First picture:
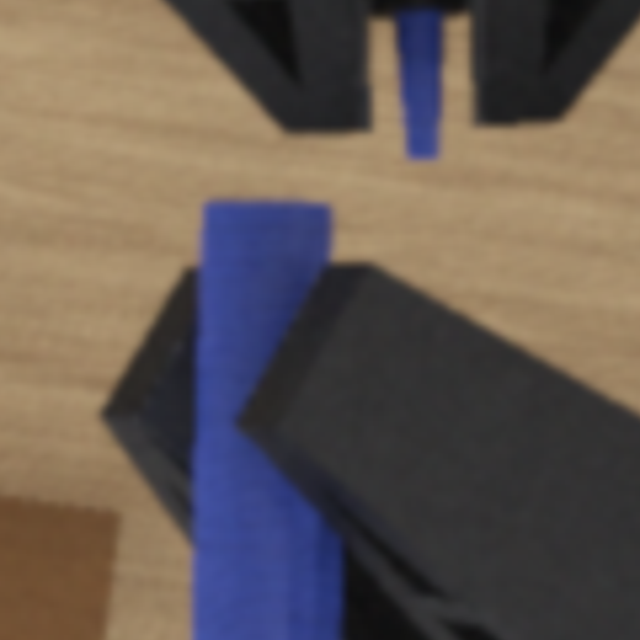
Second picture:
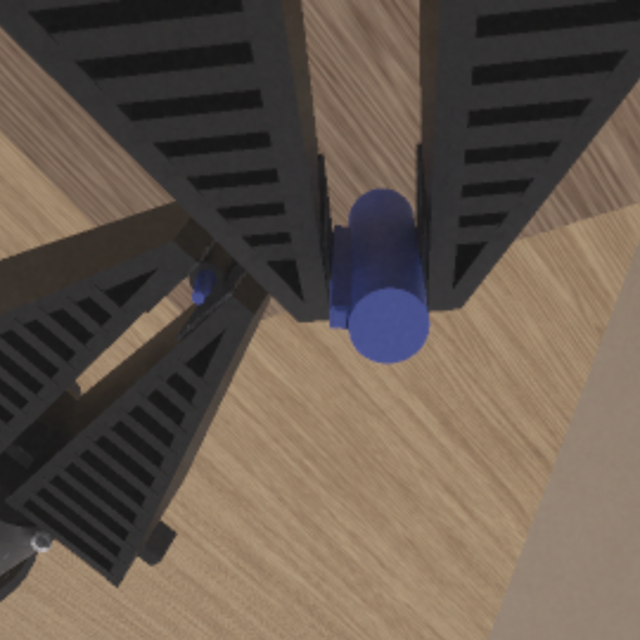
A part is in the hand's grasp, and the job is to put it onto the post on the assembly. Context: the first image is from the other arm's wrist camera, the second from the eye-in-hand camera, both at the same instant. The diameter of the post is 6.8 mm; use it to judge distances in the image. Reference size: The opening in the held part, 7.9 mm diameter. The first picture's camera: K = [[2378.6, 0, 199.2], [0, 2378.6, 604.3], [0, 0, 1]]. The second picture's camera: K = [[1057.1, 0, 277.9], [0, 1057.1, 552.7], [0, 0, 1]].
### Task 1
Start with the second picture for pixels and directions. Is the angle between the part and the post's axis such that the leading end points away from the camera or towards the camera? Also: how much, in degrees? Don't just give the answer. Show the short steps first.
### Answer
Leading end at (381, 220)
30 mm back along its center line: (386, 299)
If it were straight, that would be at (376, 289)
The difference has a component of 6.5 px away from the camera
At about 7.47 px/mm, that's 6.5 / 7.47 = 0.9 mm
Its back end leans asin(0.9 / 30) = 2° that way, so its leading end points towards the camera
Answer: towards, 2 deg
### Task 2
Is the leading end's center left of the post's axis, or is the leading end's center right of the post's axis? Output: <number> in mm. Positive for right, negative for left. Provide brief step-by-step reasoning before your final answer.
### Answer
Leading end at (381, 220), post at (197, 298)
Gap along the axis ≈ 0.5 mm
Pushed straight on, it lands at (381, 219)
Its miss has a component of 154.8 px right
Scale that way ≈ 6.32 px/mm
Offset = 154.8 / 6.32 = 24.5 mm
Answer: 24.5
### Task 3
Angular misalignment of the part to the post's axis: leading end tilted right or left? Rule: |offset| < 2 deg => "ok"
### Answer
left
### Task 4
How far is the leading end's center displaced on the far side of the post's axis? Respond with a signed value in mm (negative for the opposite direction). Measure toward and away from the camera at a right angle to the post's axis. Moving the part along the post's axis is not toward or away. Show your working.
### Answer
The second picture: leading end at (381, 220), post at (197, 298)
The first picture: leading end at (267, 203), post at (423, 158)
Let g be the gap along the axis, d the offset away from the second picture's camera, and s the offset to the right in the second picture
s ≈ 24.5 mm
In the second picture it looks -22.7 mm out along the axis: 0.39 g + 0.91 d - 0.16 s = -22.7
In the first picture it looks 2.8 mm out along the axis: 1.0 g - 0.07 d + 0.04 s = 2.8
Solving: g = 0.4 mm, d = -20.8 mm
Answer: -20.8
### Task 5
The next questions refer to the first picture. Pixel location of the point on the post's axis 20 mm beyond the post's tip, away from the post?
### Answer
(432, 472)
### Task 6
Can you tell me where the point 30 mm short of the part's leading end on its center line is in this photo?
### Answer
(256, 592)
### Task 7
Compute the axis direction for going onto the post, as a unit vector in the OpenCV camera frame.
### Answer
[-0.04, -0.99, -0.10]
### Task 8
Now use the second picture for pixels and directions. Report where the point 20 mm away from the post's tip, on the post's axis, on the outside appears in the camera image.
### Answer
(176, 346)
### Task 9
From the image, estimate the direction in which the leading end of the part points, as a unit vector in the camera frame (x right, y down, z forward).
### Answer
[0.05, -0.59, 0.80]
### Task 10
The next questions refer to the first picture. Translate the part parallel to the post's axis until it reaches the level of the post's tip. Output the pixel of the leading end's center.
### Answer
(267, 197)
